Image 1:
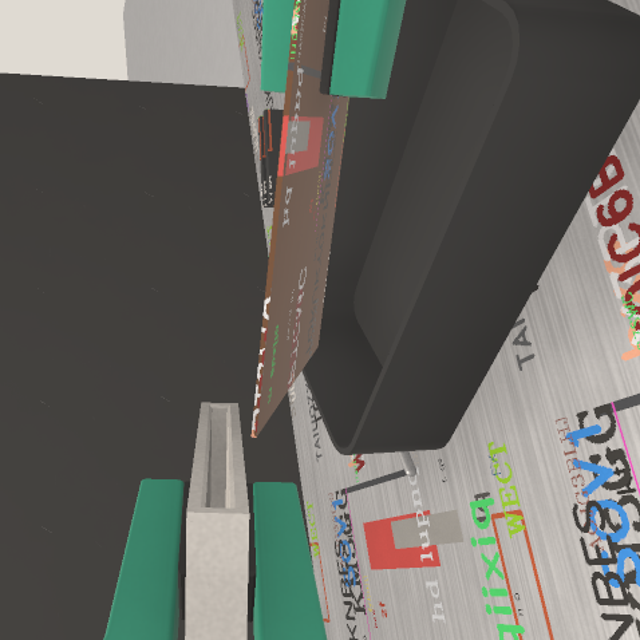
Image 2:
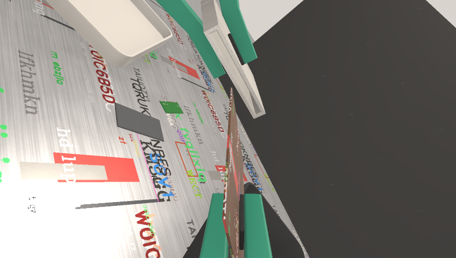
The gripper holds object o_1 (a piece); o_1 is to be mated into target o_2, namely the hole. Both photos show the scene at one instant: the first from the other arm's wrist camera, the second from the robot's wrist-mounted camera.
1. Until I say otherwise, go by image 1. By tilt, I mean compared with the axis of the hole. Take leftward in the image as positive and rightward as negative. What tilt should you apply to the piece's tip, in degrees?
-4°
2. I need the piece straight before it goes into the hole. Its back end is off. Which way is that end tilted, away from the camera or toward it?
Toward the camera.
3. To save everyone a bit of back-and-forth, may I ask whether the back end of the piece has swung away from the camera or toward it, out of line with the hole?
Toward
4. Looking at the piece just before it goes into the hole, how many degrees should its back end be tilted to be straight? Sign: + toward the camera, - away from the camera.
-11°
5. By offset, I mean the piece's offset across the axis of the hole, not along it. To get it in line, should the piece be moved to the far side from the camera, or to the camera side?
To the camera side, 29 mm.
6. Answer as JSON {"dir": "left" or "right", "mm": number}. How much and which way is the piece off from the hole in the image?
{"dir": "right", "mm": 13}
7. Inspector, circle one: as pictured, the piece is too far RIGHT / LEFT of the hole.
Right
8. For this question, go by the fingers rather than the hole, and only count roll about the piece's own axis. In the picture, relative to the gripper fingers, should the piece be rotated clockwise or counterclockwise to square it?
It should be rotated clockwise.
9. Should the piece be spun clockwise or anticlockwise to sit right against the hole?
anticlockwise
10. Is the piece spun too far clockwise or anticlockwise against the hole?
clockwise
